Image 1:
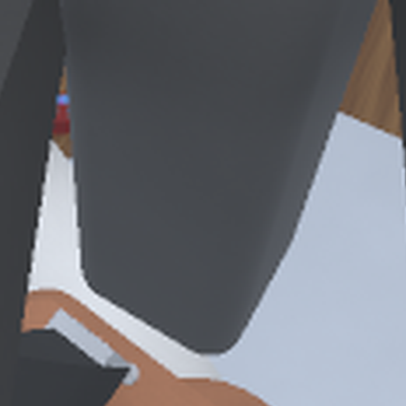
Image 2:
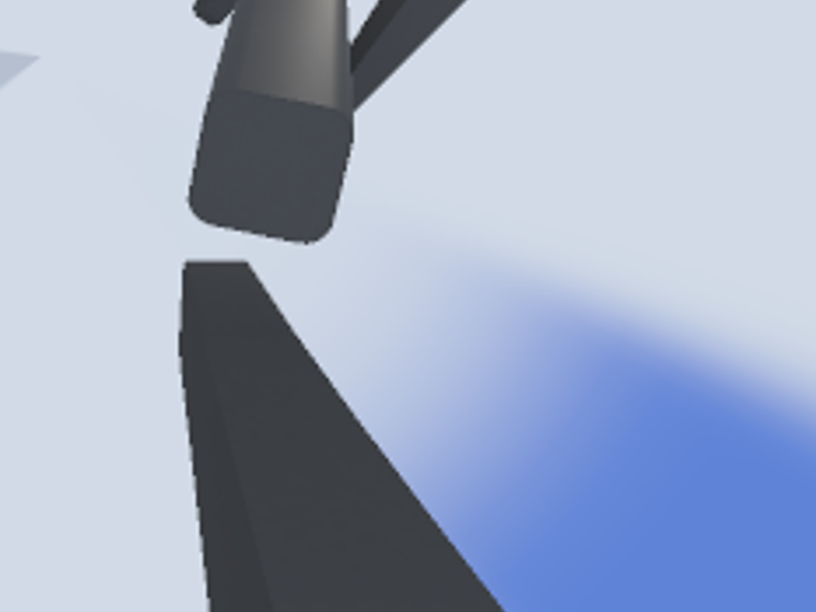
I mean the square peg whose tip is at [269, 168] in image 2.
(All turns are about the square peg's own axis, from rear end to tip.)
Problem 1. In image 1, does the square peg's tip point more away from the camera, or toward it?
away
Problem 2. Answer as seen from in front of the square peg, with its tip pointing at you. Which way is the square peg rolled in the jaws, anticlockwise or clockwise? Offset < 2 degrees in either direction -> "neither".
anticlockwise
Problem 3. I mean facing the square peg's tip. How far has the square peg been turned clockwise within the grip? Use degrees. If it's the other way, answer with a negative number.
-28
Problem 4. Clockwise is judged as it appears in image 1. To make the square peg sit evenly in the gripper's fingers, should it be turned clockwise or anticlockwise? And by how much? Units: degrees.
28 degrees anticlockwise
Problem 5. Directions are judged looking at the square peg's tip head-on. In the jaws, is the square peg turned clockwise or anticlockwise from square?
anticlockwise
